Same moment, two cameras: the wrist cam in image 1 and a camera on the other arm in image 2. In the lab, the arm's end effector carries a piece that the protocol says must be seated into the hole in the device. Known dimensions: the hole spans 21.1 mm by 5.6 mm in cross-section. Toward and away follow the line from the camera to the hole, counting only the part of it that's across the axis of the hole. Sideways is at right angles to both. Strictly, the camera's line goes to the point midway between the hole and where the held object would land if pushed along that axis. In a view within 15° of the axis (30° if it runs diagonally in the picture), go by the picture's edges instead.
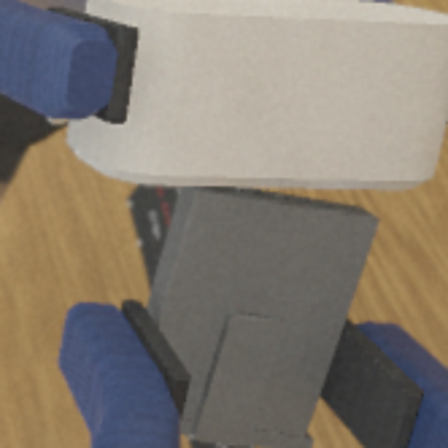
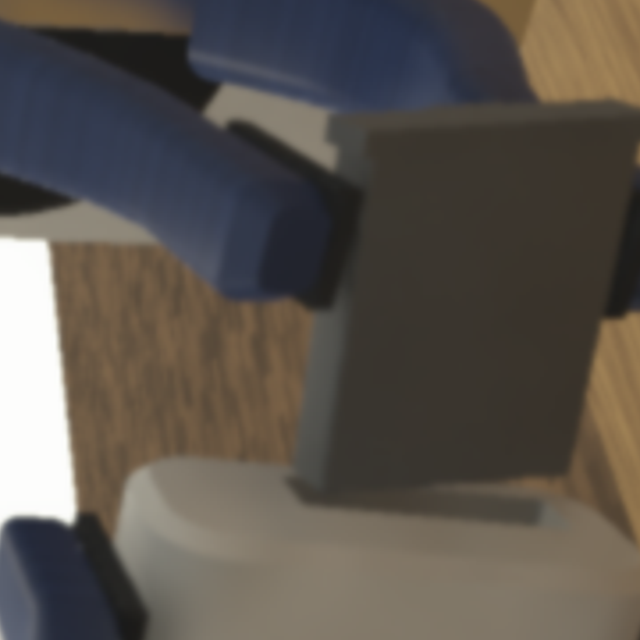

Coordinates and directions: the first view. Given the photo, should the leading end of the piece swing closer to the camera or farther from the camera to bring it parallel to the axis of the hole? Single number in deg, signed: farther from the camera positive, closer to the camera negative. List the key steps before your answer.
Leading end at (281, 196)
20 mm back along its center line: (228, 363)
If it were straight, that would be at (245, 364)
The difference has a component of 3.4 px closer to the camera
At about 3.16 px/mm, that's 3.4 / 3.16 = 1.1 mm
Its back end leans asin(1.1 / 20) = 3° that way, so its leading end points farther from the camera
Answer: -3

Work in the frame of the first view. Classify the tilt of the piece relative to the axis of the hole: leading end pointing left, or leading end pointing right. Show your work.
Leading end at (281, 196)
20 mm back along its center line: (228, 363)
If it were straight, that would be at (245, 364)
The difference has a component of 16.8 px left
At about 9.42 px/mm, that's 16.8 / 9.42 = 1.8 mm
Its back end leans asin(1.8 / 20) = 5° that way, so its leading end points right
Answer: right

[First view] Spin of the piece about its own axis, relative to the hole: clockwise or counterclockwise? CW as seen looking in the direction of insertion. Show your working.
Across its leading end, its midline runs from (189, 181) to (372, 212)
Matched to the hole, that would run from (195, 185) to (363, 207)
So it's rolled about 9° counterclockwise
Answer: counterclockwise

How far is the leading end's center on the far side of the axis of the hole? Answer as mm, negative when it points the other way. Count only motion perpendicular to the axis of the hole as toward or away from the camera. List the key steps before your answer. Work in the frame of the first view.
The first view: leading end at (281, 196), hole at (287, 175)
The second view: leading end at (429, 473), hole at (425, 502)
Let g be the gap along the axis, d the offset away from the first view's camera, and s the offset to the right in the first view
s ≈ -0.2 mm
In the first view it looks 2.4 mm out along the axis: 0.98 g - 0.22 d = 2.4
In the second view it looks -0.3 mm across the axis (right is positive): 0.86 d + 0.51 s = -0.3
Solving: g = 2.4 mm, d = -0.2 mm
Answer: -0.2
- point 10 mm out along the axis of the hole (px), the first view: (269, 261)
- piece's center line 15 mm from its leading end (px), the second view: (461, 292)
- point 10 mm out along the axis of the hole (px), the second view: (459, 385)
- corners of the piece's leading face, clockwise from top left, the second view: (289, 470), (533, 451), (572, 477), (319, 496)
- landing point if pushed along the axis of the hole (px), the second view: (420, 501)
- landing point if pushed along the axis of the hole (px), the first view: (285, 175)
